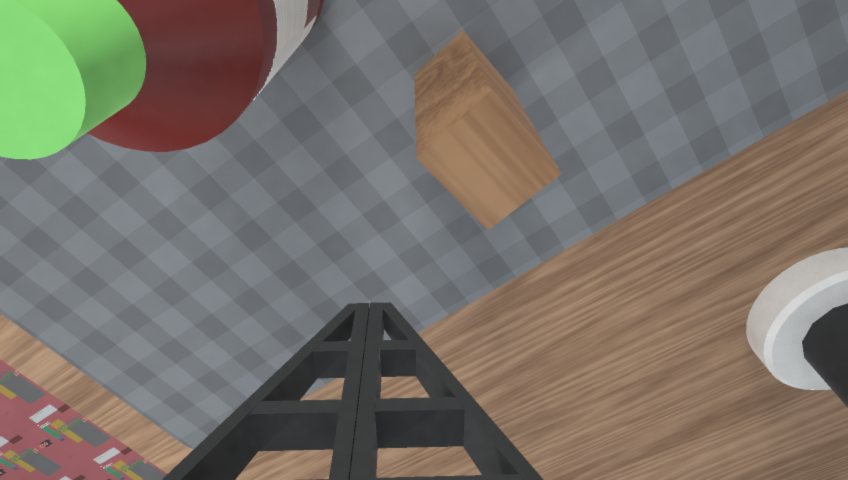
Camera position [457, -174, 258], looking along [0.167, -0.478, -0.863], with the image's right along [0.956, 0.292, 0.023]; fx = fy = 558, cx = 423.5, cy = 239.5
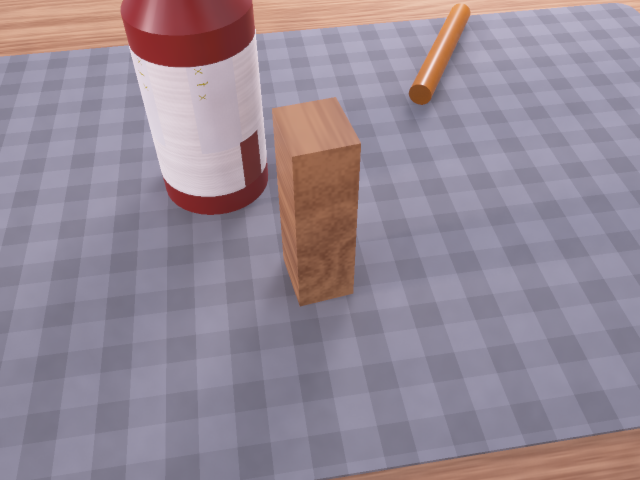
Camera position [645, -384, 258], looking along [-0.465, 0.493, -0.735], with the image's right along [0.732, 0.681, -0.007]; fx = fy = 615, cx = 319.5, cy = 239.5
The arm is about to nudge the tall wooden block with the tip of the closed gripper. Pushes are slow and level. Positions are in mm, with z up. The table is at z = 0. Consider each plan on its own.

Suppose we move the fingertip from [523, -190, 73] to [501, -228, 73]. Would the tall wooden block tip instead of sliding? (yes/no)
yes

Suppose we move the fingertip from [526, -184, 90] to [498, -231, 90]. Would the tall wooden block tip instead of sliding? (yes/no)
yes
